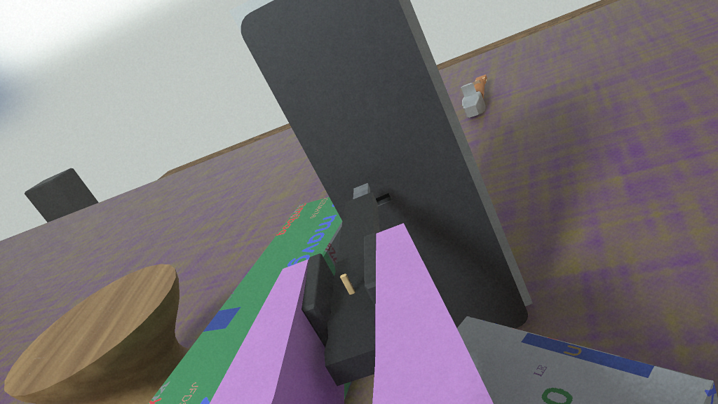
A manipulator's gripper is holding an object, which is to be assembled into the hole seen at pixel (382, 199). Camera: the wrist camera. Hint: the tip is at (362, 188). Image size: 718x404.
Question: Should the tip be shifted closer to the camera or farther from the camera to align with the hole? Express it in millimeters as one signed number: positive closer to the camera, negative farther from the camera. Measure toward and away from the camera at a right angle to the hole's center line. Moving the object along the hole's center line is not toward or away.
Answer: -6
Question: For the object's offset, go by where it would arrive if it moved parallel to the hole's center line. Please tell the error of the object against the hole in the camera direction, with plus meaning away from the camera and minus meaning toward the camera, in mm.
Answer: -6 mm
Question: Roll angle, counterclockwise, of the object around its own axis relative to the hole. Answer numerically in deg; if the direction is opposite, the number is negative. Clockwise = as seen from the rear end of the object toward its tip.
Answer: -2
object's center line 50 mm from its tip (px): (357, 308)
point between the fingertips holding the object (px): (359, 275)
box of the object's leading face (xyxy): [353, 182, 370, 193]
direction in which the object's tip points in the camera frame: [0.02, -0.42, 0.91]
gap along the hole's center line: 6 mm
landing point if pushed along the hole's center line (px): (362, 178)
